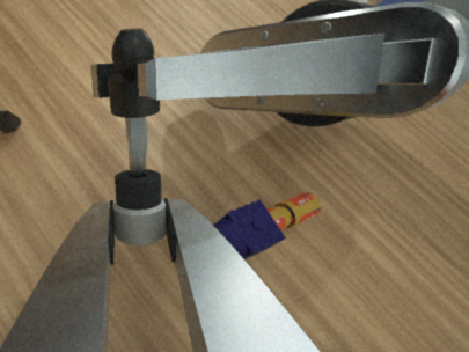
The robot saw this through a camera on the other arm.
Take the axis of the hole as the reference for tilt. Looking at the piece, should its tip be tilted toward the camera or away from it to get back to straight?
toward
